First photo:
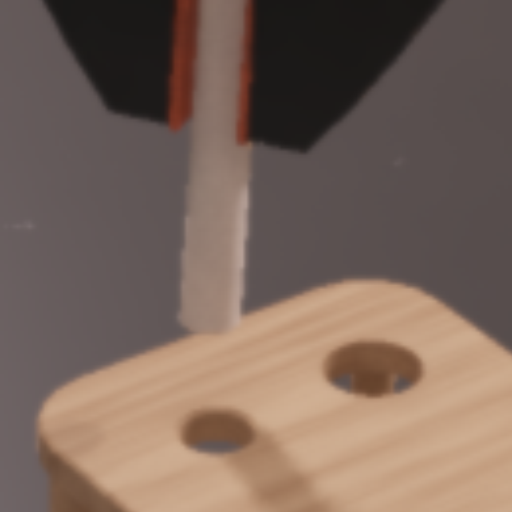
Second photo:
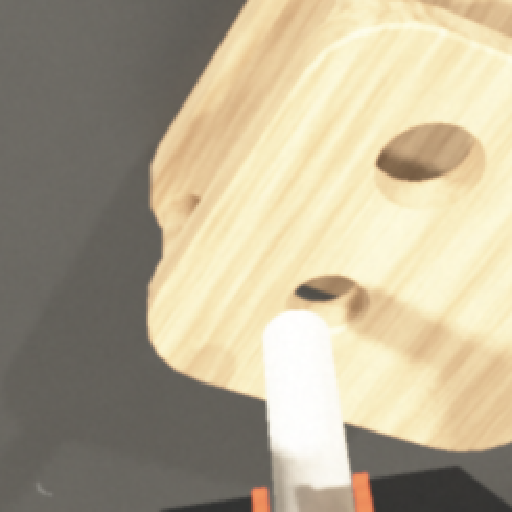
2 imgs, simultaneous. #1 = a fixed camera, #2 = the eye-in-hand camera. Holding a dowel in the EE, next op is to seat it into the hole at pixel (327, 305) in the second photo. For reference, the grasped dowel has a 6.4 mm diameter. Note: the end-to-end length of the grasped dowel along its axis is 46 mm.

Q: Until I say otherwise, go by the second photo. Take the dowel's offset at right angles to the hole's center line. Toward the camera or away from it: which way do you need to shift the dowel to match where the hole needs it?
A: Away
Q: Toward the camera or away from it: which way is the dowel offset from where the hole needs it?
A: Toward
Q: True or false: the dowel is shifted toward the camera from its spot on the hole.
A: True
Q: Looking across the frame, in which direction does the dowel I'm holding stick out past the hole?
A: To the left.
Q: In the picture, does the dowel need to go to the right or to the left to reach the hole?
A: It needs to go to the right.
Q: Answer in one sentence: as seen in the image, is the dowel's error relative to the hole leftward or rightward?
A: Its error is leftward.
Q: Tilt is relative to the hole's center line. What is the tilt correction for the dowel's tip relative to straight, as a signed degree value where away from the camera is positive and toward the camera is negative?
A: -7°
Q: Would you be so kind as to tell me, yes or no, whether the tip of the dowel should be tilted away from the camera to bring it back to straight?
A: No
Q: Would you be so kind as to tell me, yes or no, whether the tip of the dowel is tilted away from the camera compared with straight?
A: Yes
